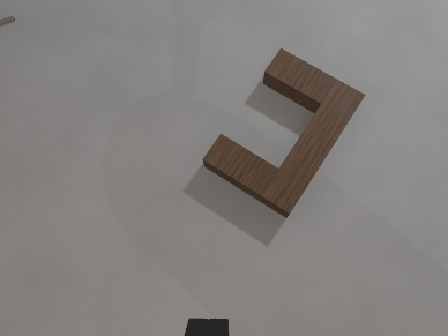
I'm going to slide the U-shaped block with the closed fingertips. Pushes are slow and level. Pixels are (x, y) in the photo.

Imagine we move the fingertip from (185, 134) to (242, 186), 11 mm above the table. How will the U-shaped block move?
It slides, and turns counterclockwise by about 30° (seen from above).
